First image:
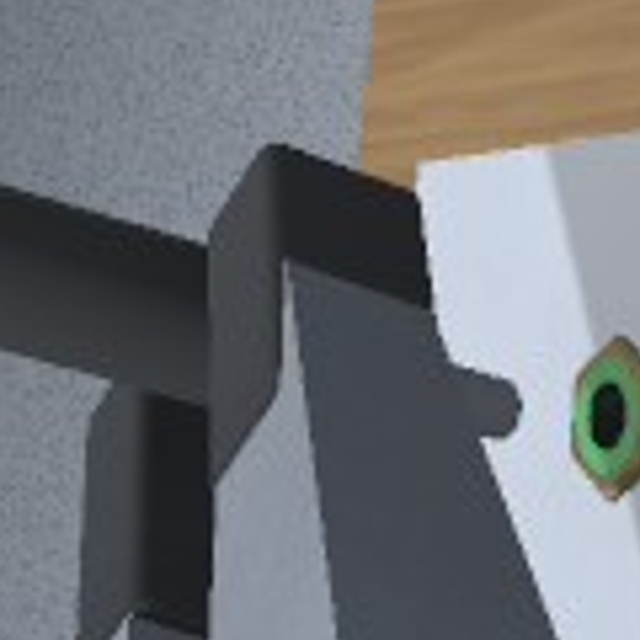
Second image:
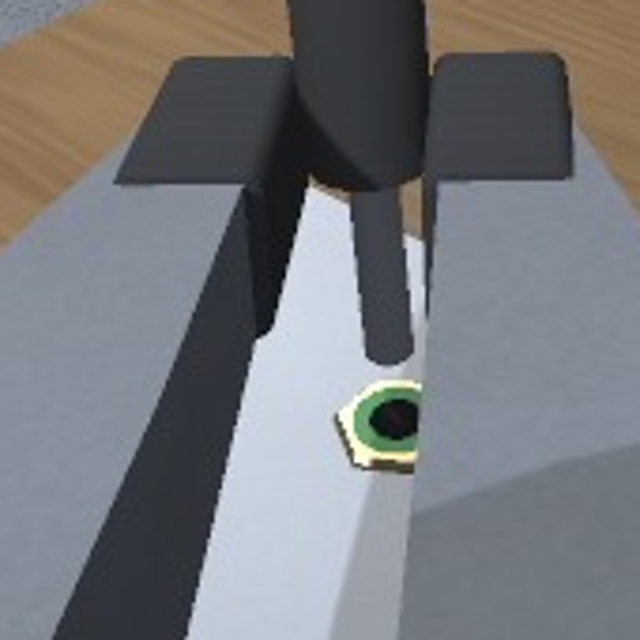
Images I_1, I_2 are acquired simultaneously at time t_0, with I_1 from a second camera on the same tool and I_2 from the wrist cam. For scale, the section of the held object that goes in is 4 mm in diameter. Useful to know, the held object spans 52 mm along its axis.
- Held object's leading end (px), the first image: [512, 412]
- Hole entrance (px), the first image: [607, 415]
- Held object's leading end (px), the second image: [390, 355]
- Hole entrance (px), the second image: [397, 419]
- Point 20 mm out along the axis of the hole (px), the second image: [383, 230]
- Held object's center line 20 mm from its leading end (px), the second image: [368, 135]
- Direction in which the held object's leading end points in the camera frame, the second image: [0.07, 0.92, 0.39]
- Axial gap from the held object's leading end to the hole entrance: 8.5 mm
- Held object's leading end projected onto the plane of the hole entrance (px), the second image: [395, 432]
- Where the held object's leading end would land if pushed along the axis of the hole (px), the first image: [614, 433]
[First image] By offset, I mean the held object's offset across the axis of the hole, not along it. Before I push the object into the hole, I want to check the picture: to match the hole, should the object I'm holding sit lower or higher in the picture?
higher
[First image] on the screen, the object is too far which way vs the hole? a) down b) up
a
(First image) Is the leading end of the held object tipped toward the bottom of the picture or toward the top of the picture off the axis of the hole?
Down
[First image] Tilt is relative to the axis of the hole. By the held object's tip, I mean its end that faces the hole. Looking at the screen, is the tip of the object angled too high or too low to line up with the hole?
Too low
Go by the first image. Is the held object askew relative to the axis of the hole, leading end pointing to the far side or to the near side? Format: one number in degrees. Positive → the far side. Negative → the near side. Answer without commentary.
-6
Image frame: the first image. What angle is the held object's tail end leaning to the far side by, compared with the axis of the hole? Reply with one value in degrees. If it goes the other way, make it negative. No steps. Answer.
6
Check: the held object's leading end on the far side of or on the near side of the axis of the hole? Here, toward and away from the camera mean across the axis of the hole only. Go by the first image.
Near side
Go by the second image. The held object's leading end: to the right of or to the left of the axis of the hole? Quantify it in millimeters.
0.2 mm left
